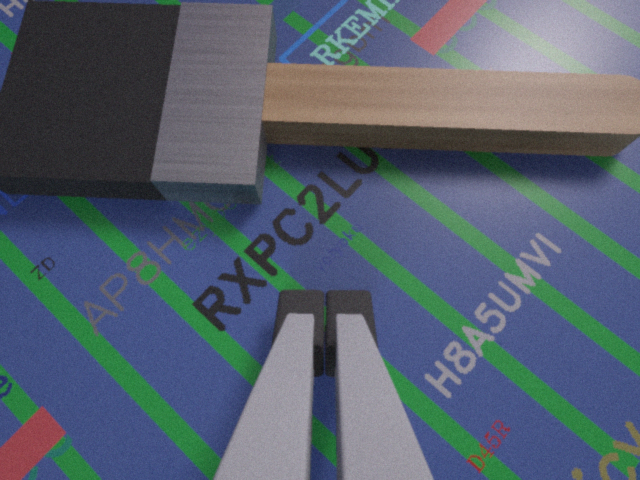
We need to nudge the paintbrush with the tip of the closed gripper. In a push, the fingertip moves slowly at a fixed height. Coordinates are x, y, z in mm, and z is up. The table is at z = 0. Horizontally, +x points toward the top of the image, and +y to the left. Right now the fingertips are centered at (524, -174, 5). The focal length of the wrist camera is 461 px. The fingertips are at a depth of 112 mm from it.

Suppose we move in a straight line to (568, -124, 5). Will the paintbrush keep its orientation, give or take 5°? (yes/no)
no
